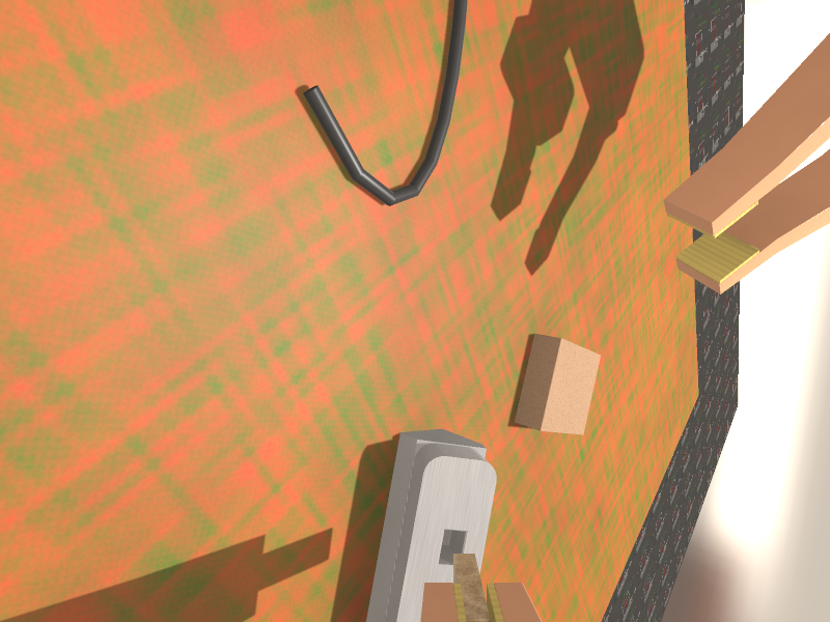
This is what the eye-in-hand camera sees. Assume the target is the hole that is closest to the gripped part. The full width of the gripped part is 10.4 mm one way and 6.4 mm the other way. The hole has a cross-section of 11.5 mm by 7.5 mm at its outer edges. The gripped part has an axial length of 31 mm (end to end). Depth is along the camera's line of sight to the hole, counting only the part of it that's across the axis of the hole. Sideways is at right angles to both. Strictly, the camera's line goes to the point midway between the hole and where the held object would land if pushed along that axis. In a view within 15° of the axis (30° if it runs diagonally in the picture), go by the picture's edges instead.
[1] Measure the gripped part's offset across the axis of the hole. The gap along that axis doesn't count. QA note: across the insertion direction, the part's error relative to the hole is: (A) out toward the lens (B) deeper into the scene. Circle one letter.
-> A
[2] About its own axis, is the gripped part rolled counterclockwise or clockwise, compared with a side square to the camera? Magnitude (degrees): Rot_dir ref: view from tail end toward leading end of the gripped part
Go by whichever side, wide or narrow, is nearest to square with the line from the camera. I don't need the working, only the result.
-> clockwise, 10 deg
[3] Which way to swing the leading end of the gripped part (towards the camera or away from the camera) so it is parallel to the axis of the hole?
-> towards
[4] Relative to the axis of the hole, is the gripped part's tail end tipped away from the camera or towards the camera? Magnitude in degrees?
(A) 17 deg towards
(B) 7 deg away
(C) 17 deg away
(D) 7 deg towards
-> D
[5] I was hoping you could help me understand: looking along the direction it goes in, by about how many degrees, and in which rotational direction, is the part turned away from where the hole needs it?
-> 10° counterclockwise
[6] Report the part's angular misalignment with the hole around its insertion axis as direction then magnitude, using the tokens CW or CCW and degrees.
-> CCW 10
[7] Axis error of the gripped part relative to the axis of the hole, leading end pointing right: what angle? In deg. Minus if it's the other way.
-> 10
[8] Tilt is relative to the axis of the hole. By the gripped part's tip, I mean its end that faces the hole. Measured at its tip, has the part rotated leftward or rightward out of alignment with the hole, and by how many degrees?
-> Rightward, 10°
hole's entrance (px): [452, 548]
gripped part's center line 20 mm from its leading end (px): [471, 611]
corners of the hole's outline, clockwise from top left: [444, 530], [466, 532], [460, 566], [438, 564]
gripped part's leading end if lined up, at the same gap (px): [465, 572]
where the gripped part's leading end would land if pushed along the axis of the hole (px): [451, 545]
